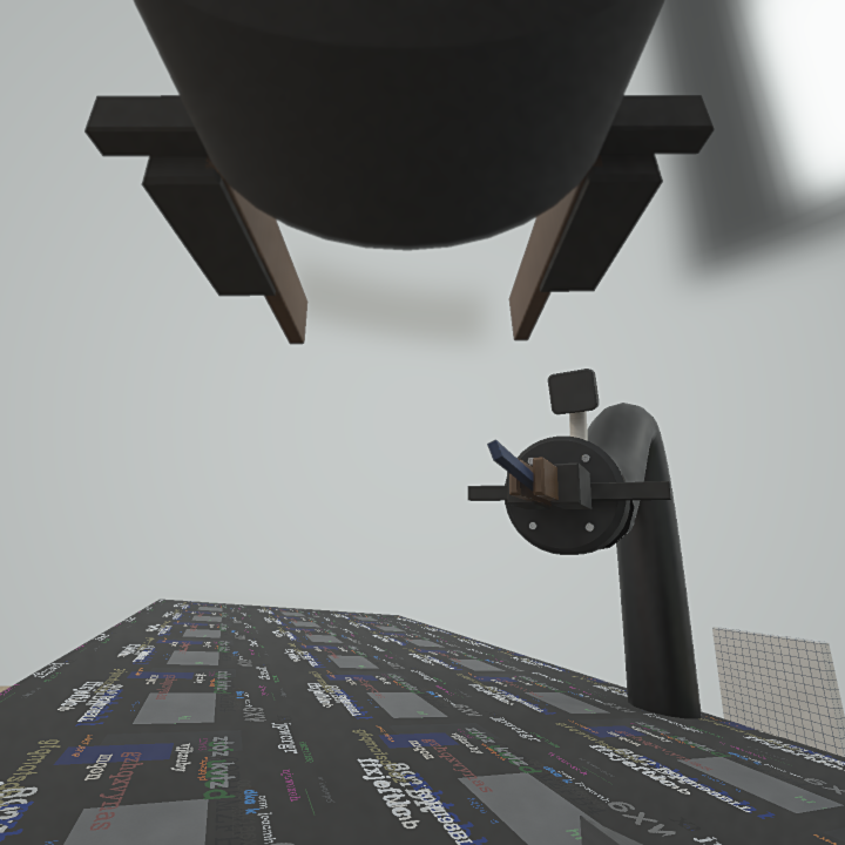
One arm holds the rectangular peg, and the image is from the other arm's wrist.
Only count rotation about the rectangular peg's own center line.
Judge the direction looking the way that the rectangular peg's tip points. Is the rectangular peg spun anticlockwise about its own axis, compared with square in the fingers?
no

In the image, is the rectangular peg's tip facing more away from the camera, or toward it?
toward
